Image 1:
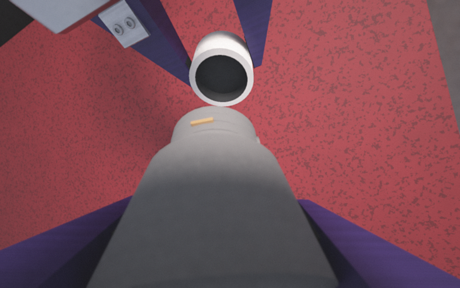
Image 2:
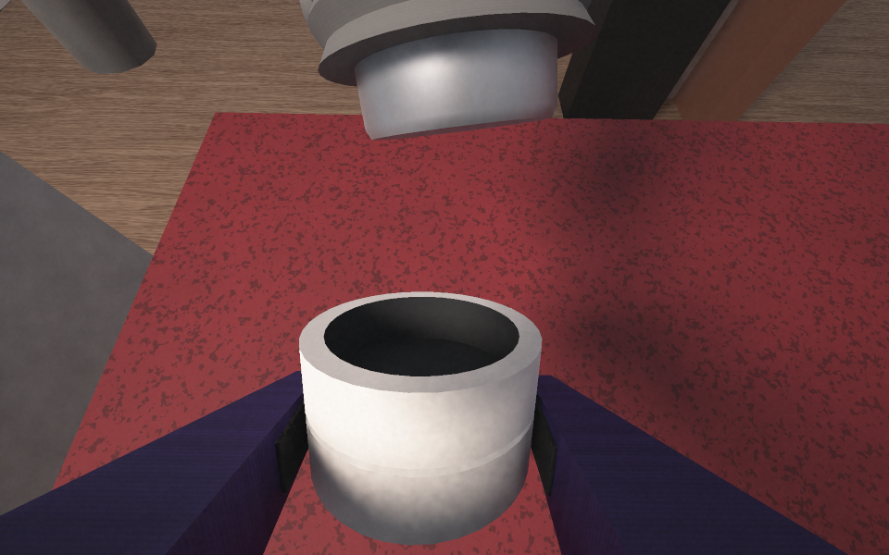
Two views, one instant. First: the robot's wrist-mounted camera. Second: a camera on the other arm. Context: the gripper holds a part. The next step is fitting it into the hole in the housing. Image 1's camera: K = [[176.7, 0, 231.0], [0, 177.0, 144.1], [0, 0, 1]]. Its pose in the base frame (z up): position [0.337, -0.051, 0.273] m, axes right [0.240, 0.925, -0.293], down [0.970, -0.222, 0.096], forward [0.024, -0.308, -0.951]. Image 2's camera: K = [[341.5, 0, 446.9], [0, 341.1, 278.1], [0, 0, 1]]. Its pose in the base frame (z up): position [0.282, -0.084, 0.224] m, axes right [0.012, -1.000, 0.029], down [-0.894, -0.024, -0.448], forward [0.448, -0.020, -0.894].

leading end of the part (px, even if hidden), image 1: (215, 130)
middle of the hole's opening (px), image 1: (221, 81)
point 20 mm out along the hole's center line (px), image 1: (219, 102)
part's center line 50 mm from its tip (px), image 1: (216, 224)
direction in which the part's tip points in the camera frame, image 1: [-0.07, -0.68, 0.73]
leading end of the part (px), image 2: (460, 129)
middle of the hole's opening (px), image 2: (423, 326)
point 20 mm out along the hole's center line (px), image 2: (424, 205)
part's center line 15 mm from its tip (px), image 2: (450, 21)
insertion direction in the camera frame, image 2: [-0.03, 0.97, 0.26]
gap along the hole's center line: 32.1 mm
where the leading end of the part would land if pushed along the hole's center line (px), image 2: (453, 311)
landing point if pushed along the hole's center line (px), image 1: (218, 93)
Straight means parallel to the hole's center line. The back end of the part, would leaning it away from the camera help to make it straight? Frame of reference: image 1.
Yes
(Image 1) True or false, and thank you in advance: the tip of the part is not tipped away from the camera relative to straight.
False
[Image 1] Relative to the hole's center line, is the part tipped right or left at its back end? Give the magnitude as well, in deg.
right, 4 degrees
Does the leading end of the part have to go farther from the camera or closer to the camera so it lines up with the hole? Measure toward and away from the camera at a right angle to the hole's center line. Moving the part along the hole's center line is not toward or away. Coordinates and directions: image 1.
closer
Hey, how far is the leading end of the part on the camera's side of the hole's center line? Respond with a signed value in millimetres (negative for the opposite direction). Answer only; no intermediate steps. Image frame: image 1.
-9.0
